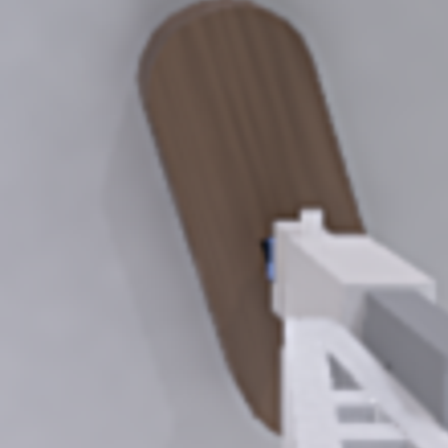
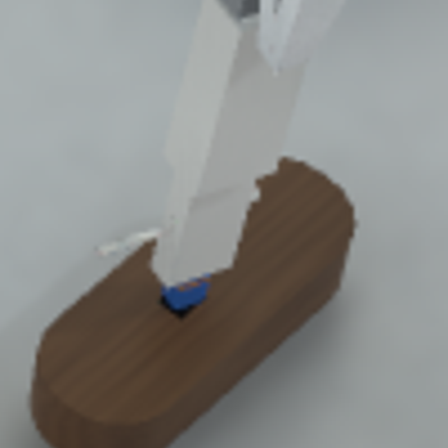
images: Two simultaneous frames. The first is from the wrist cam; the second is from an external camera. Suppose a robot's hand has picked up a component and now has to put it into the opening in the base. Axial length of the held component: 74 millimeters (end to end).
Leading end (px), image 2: x=182, y=296
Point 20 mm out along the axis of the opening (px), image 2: x=204, y=191
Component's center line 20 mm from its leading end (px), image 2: x=214, y=179

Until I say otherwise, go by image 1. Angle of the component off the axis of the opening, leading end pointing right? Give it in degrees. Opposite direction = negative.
2.4

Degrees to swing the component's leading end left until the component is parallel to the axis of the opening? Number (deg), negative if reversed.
2.4
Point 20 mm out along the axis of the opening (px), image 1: x=326, y=307
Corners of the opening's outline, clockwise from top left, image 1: x=260, y=241, x=292, y=230, x=305, y=270, x=273, y=281
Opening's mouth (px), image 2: x=182, y=298

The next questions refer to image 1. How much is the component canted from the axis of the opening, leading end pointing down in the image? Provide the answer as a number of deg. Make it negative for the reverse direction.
5.1

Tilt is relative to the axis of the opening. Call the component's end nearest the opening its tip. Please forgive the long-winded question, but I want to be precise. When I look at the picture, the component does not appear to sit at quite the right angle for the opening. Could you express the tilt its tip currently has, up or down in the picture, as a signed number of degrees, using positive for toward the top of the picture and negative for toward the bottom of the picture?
-5.1°

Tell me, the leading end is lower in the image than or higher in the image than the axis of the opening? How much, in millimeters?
0.0 mm
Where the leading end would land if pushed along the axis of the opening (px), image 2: x=182, y=298
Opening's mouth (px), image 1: x=283, y=256
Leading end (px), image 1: x=283, y=257
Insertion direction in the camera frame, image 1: [0.03, -0.27, 0.96]
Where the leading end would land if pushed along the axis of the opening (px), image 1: x=283, y=256
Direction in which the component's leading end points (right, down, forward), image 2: [-0.08, 0.74, 0.67]
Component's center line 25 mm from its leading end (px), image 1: x=329, y=298

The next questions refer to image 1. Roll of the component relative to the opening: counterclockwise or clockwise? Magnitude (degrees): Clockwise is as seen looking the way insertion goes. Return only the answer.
18.8 degrees clockwise

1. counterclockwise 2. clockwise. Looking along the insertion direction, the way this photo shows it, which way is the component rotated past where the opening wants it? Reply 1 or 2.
2
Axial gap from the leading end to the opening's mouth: 0.4 mm

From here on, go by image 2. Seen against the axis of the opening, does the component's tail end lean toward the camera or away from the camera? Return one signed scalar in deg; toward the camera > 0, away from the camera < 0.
-5.1

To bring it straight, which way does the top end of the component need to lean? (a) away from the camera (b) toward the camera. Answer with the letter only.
b
